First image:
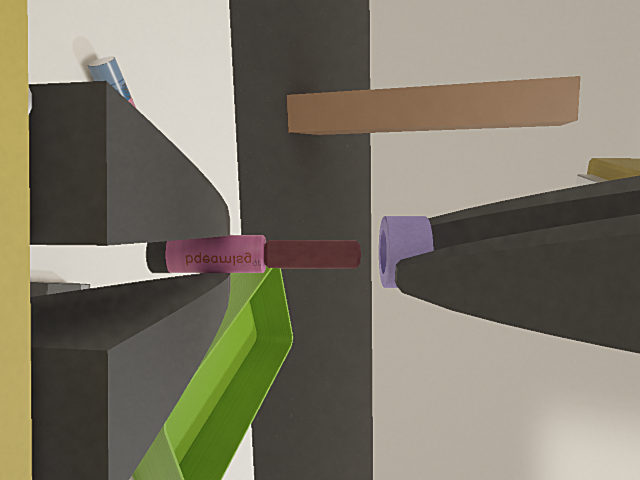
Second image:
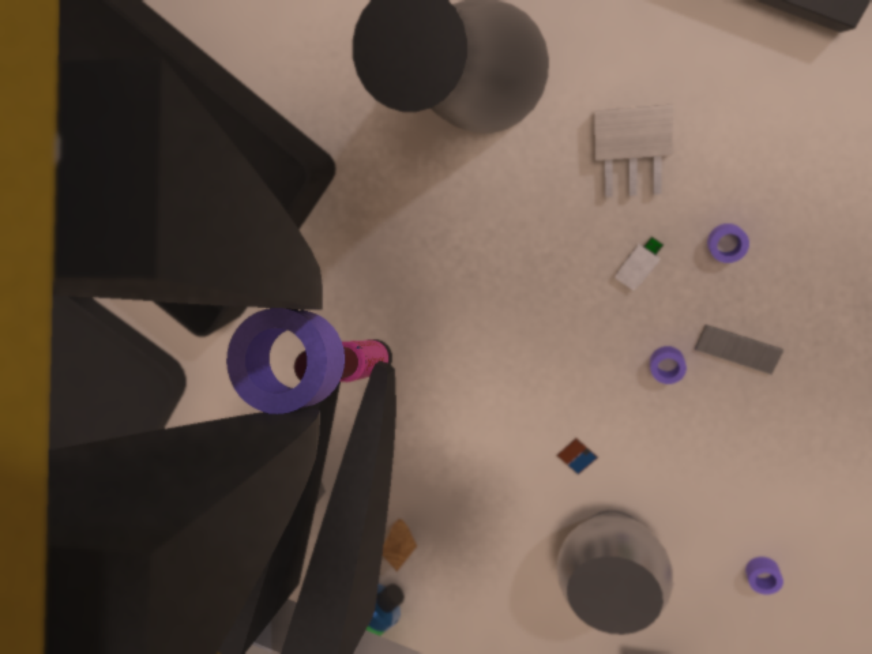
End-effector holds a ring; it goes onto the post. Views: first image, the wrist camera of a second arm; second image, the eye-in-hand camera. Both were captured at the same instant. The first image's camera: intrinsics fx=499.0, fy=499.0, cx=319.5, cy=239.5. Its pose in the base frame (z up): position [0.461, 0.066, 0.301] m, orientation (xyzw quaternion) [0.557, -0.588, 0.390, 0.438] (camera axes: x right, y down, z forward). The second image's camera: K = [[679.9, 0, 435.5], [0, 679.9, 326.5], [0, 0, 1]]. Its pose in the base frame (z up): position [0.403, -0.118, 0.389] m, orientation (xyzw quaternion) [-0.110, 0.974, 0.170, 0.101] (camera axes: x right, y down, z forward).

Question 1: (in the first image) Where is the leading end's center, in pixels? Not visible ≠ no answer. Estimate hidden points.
(383, 251)
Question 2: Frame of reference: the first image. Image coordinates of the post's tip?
(359, 254)
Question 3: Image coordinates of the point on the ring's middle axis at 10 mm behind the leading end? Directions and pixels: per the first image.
(421, 252)
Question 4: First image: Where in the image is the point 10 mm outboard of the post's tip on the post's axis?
(398, 254)
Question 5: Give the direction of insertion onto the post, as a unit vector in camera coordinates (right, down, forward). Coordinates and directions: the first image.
[-1.00, 0.00, -0.01]
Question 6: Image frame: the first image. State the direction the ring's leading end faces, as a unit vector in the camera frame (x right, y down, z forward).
[-1.00, 0.00, -0.02]
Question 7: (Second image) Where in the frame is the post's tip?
(309, 367)
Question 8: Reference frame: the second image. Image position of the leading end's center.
(298, 358)
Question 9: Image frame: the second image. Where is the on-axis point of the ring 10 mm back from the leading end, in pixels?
(277, 360)
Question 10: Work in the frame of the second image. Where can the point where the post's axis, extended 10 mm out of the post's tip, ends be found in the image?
(290, 370)
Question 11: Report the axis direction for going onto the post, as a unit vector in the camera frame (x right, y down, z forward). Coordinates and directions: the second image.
[0.16, 0.01, 0.99]
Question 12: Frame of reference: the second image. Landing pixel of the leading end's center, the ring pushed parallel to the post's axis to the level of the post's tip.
(309, 357)
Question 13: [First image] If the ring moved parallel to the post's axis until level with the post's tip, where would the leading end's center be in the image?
(359, 251)
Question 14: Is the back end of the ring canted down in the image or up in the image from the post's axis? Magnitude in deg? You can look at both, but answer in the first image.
0 degrees
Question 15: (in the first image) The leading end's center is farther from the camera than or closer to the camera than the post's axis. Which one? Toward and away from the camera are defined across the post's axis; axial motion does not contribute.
Farther
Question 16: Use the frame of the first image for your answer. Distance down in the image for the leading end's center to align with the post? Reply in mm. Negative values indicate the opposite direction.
+0.7
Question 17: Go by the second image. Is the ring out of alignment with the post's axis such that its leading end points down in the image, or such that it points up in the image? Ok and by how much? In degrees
0 degrees
